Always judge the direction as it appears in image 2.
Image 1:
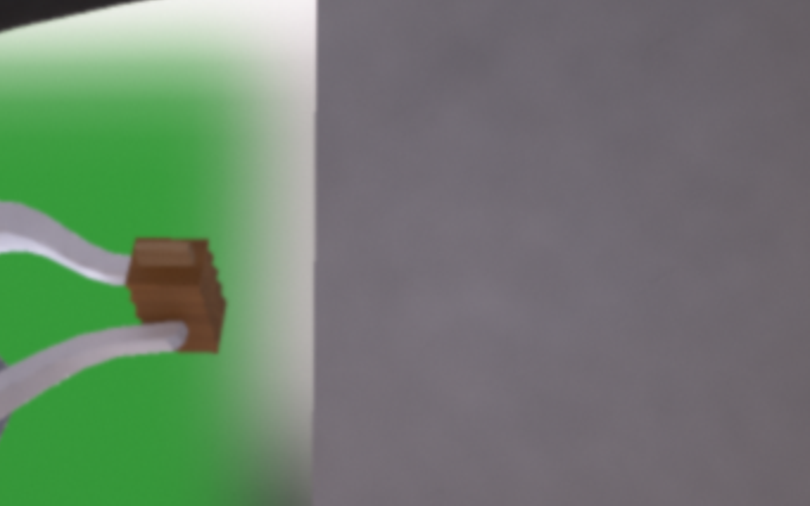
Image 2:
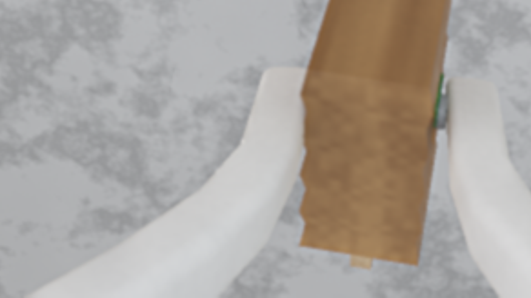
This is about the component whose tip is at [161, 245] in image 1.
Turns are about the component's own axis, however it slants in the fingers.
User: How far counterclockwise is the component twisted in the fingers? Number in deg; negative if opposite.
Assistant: -7
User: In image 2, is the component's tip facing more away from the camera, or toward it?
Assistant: away
